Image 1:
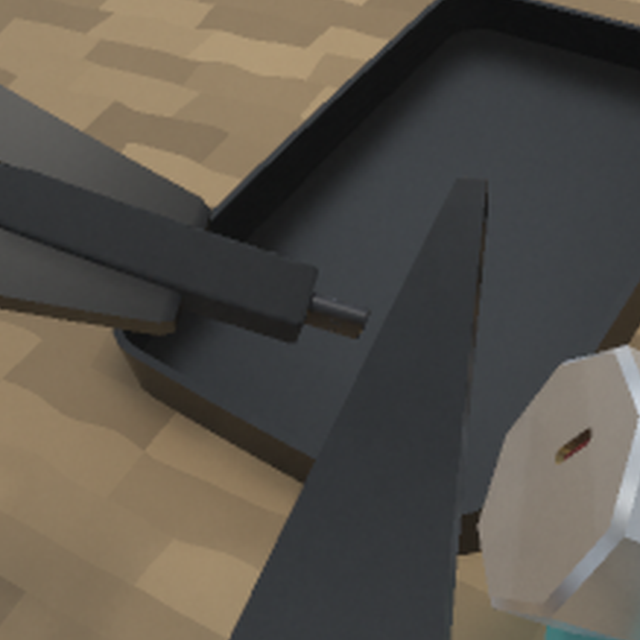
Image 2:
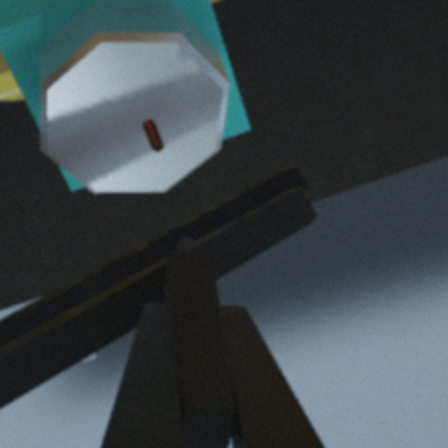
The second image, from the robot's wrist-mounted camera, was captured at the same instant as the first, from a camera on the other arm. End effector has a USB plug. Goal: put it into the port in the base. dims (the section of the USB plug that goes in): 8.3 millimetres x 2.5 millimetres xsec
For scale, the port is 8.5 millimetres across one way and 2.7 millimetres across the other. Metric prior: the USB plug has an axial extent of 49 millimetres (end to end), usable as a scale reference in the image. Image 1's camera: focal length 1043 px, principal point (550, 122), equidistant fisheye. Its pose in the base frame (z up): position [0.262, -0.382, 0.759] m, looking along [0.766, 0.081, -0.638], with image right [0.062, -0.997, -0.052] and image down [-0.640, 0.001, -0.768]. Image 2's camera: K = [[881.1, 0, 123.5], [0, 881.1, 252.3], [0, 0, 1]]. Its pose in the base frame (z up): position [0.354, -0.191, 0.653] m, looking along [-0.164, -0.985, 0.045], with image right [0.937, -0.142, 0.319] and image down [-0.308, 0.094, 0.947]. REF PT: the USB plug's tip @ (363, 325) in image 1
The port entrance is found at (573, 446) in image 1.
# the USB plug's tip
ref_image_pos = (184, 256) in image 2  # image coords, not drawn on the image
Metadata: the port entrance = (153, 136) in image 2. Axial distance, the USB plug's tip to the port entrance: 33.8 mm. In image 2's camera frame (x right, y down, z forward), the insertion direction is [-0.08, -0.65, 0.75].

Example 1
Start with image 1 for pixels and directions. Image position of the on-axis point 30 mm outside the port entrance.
(373, 359)
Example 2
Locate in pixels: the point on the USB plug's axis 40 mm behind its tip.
(48, 220)
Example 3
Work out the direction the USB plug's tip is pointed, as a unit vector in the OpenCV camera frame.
[0.93, 0.31, 0.19]
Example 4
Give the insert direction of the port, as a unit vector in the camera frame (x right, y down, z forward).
[0.82, 0.47, 0.33]
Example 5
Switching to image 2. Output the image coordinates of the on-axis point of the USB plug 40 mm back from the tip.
(201, 392)
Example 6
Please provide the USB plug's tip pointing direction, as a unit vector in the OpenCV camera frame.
[0.00, -0.47, 0.88]
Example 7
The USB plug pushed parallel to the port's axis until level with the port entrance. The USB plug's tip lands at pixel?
(163, 151)
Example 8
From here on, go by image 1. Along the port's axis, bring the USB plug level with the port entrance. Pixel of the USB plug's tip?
(592, 428)
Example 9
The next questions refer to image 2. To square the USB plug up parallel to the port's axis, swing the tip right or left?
Left
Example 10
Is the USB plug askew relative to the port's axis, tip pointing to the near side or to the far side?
Far side
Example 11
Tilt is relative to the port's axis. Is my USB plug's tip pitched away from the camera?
Yes.
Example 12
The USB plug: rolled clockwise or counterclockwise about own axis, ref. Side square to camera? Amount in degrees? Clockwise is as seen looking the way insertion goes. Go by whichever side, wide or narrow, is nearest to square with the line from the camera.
Clockwise, 10°
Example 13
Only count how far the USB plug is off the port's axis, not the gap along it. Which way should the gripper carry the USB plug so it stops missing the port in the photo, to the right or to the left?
It should carry it to the left.
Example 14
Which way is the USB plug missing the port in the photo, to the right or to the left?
It's missing it to the right.
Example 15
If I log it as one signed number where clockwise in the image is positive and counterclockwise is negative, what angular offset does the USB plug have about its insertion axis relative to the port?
22°
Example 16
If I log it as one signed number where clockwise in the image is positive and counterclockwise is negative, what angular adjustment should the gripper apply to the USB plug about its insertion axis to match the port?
-22°
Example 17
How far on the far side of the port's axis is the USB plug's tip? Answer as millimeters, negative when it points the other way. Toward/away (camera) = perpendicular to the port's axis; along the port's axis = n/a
+4
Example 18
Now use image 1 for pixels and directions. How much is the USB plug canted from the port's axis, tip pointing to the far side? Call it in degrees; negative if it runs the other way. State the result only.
-11
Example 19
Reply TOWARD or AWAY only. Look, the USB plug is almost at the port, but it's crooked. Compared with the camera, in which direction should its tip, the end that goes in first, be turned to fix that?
AWAY
